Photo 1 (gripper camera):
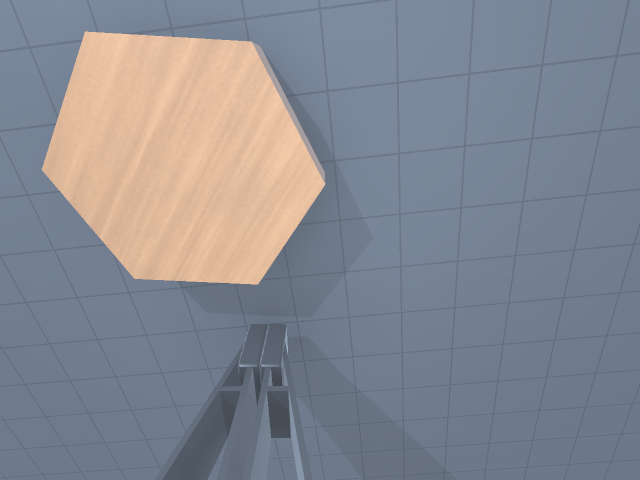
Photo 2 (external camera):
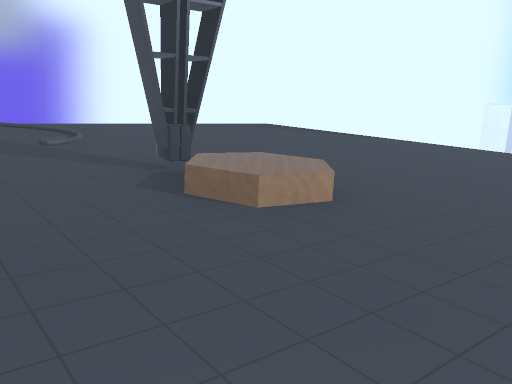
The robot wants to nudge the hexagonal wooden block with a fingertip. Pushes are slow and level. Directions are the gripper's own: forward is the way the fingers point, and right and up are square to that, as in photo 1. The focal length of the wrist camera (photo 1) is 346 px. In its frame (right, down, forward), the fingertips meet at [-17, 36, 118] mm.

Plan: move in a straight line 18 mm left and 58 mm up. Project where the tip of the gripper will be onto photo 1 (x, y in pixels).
[189, 181]

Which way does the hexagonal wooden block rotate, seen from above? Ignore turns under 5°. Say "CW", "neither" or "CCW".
neither

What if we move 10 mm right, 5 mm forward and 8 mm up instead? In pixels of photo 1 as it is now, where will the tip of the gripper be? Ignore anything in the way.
[300, 318]

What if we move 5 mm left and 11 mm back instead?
[250, 371]

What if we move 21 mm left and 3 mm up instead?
[206, 339]
